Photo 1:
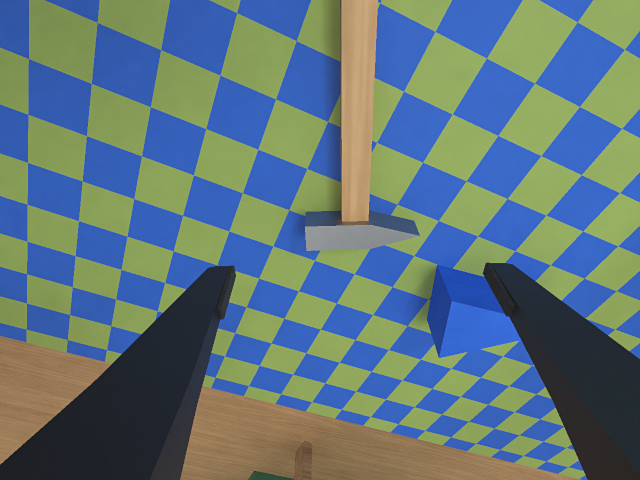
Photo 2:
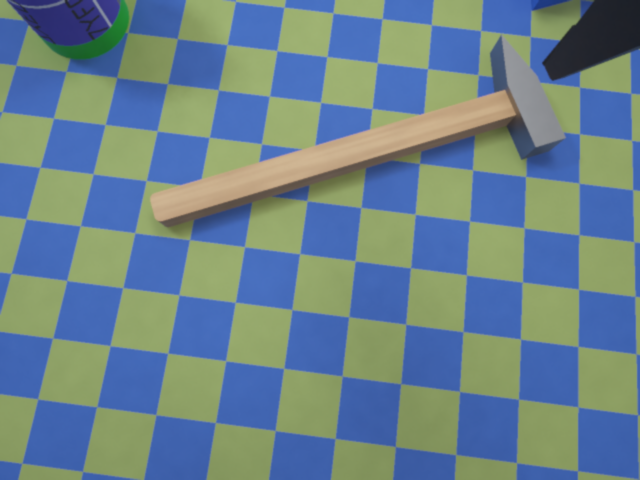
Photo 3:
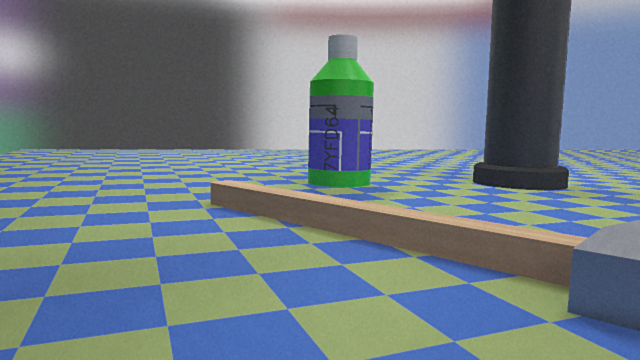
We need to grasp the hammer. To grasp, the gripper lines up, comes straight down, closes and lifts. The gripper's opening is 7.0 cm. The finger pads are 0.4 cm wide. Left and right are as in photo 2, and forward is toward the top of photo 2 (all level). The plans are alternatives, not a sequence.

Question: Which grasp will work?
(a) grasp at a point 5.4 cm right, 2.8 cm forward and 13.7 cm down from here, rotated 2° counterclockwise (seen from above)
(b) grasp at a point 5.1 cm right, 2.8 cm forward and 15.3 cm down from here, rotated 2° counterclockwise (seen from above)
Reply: (b)

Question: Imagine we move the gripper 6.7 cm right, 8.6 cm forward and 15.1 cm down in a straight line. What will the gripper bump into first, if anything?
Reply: The hammer

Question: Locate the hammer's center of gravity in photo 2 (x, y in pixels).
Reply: (493, 114)
